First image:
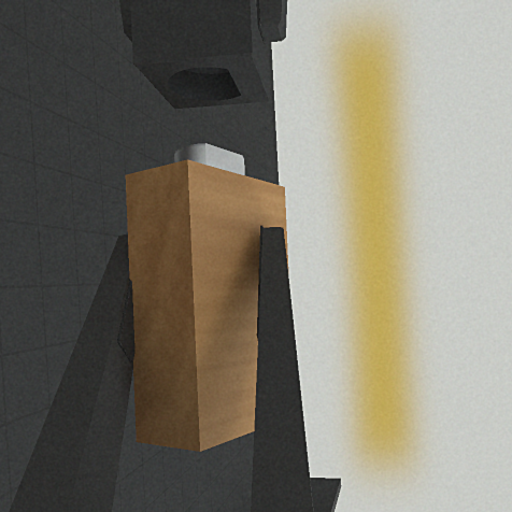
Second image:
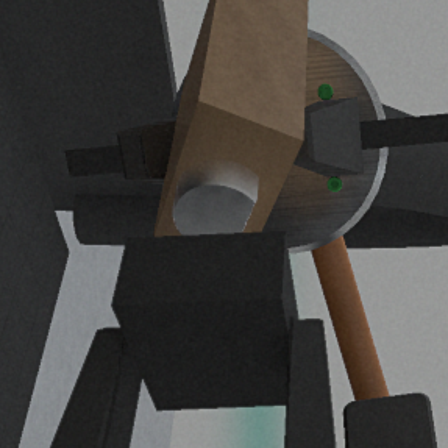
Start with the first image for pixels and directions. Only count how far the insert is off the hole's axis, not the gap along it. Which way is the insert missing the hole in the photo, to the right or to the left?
It's missing it to the left.
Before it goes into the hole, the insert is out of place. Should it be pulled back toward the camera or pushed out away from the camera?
Pulled back
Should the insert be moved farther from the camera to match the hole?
No
